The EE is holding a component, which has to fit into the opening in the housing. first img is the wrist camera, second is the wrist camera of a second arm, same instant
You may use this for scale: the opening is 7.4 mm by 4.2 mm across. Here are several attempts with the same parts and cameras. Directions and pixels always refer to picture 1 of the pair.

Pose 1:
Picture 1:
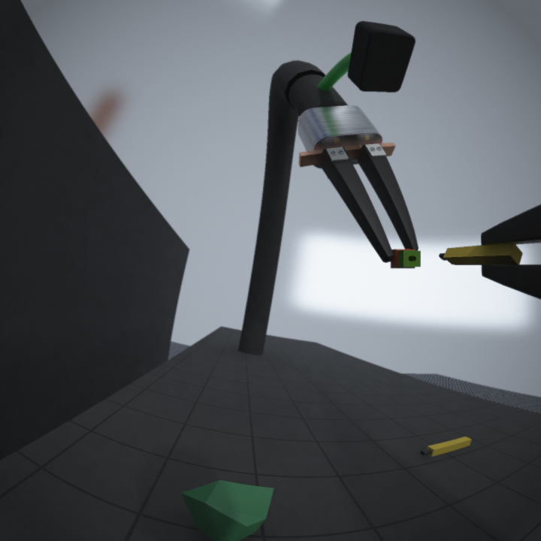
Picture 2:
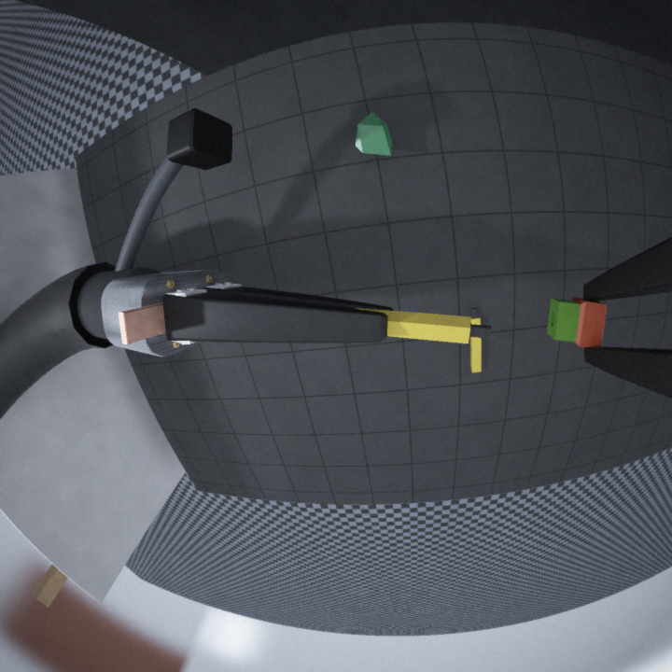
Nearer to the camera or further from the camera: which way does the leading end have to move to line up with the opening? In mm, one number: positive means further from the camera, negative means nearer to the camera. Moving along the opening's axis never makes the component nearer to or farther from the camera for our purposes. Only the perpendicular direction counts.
-8.8

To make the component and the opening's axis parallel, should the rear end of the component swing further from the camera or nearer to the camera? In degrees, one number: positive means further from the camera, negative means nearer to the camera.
0
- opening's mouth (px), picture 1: (412, 258)
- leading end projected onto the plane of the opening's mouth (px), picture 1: (421, 257)
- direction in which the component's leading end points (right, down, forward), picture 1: [0.04, -0.02, 1.00]

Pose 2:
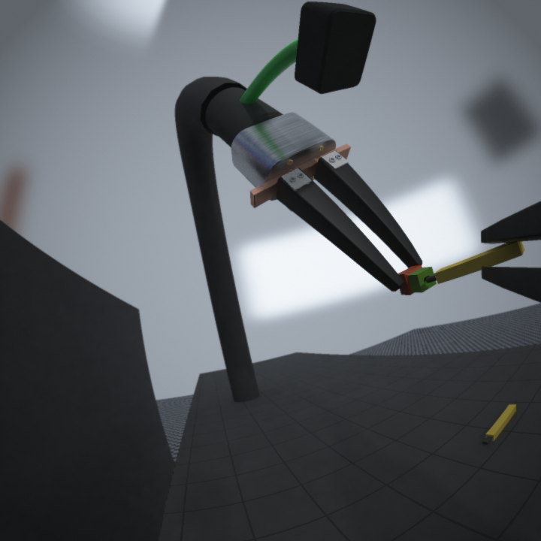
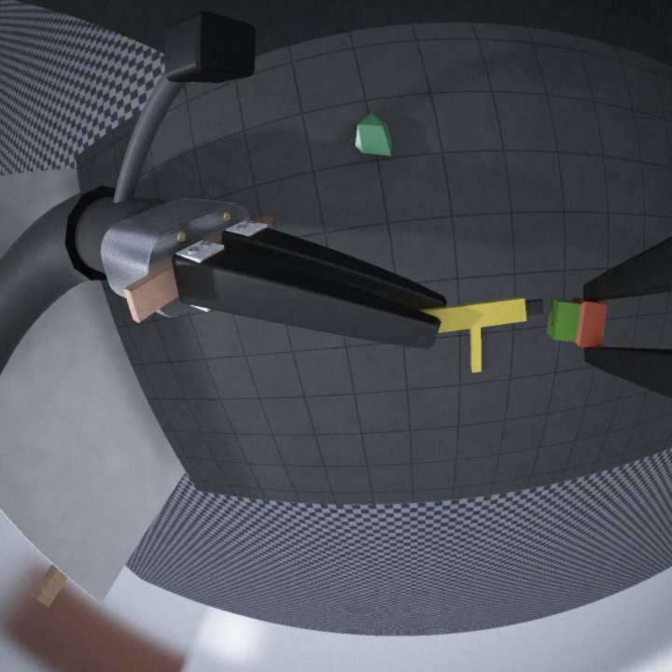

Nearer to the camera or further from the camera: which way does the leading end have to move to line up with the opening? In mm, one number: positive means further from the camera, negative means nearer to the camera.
+5.1

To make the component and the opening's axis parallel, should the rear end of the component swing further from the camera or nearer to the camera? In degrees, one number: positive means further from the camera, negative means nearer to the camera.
-7

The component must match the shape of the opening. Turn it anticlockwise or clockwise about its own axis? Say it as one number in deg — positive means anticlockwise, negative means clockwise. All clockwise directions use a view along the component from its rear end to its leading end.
-1
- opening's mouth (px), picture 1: (427, 279)
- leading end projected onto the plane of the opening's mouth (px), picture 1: (422, 280)
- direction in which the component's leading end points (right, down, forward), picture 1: [-0.28, 0.26, 0.92]

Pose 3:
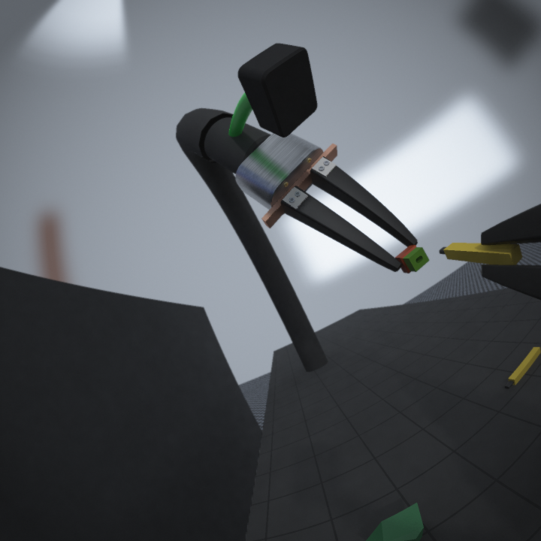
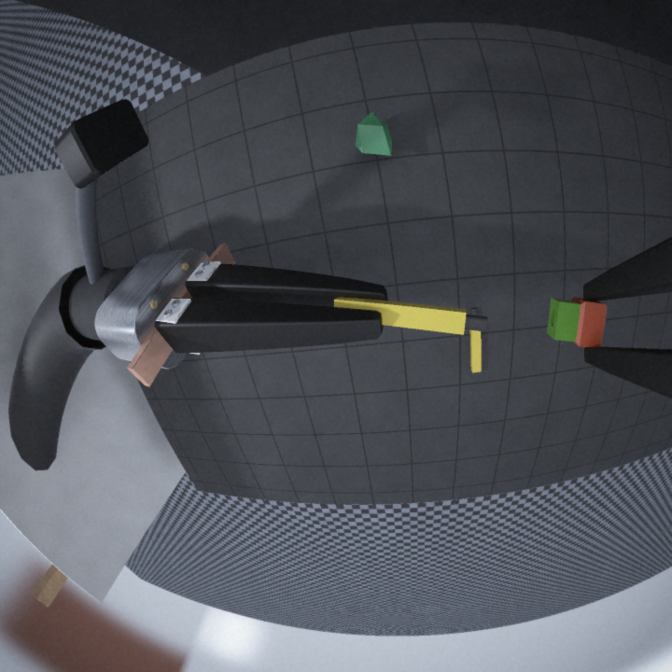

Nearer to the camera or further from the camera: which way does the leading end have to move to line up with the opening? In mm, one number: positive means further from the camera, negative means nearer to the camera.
-1.0

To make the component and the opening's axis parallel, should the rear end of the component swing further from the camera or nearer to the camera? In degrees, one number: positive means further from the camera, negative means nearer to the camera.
0

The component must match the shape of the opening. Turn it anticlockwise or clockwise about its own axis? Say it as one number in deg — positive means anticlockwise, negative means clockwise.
+4
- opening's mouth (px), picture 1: (419, 259)
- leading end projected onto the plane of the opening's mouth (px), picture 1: (420, 250)
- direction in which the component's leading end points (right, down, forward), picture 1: [0.05, -0.10, 0.99]

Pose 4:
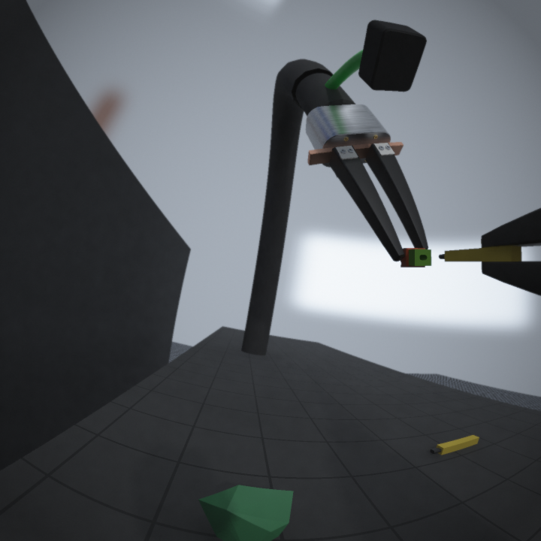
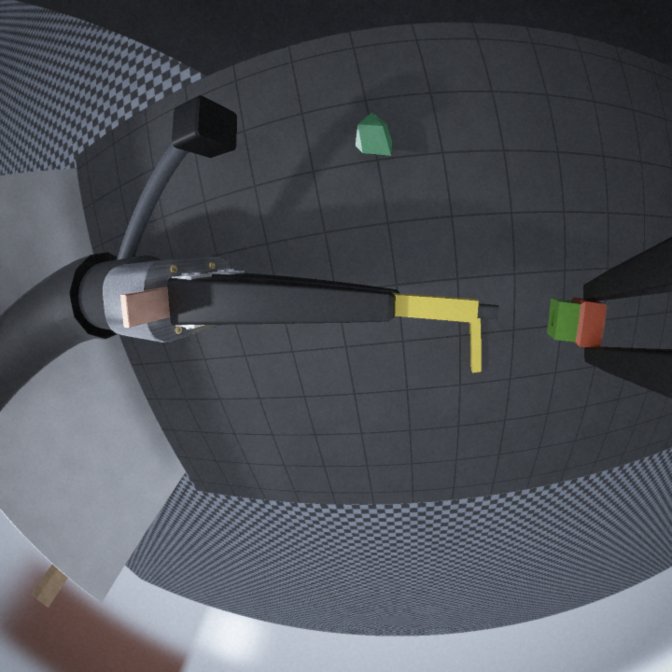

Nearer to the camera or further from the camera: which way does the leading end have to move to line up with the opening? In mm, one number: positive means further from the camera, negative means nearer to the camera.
0.0

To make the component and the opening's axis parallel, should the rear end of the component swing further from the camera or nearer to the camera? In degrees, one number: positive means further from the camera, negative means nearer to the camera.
0
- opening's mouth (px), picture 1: (423, 257)
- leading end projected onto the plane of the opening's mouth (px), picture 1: (423, 257)
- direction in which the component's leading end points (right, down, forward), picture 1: [0.04, -0.02, 1.00]
